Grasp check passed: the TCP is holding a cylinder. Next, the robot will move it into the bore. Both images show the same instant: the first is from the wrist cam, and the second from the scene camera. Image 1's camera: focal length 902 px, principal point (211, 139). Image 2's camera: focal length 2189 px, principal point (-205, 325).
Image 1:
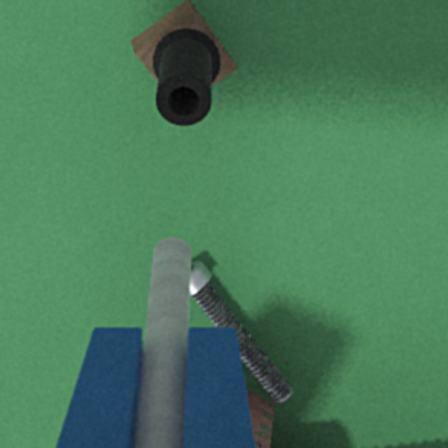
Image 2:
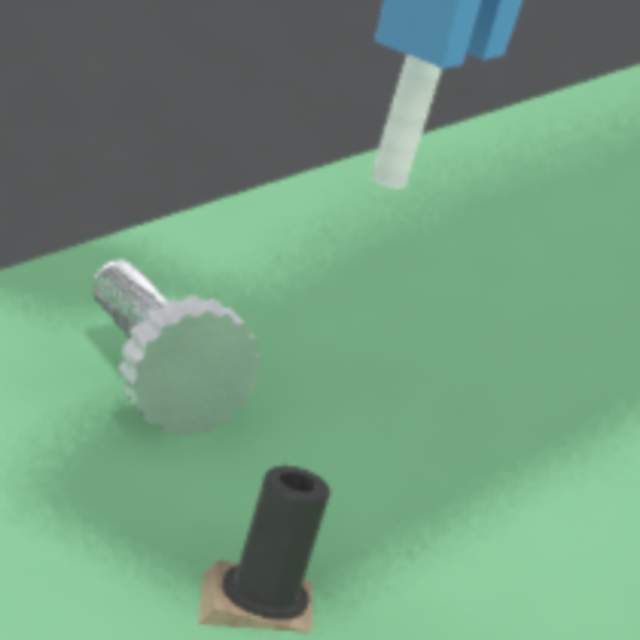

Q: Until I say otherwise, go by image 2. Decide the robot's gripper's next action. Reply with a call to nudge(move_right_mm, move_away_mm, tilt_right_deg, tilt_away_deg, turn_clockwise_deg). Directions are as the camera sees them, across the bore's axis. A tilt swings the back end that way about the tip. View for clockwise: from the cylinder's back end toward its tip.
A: nudge(0.0, 0.0, 0, 0, 0)
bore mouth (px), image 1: (183, 101)
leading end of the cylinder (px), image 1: (172, 253)
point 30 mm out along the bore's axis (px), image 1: (178, 165)
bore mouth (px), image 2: (298, 481)
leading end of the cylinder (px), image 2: (388, 180)
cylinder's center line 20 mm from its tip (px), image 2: (421, 69)
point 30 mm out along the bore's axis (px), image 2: (342, 334)
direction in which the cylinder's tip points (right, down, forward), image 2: [-0.15, 0.88, 0.45]
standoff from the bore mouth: 59.3 mm
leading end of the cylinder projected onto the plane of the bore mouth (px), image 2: (298, 481)
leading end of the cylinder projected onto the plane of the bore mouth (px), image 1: (183, 101)
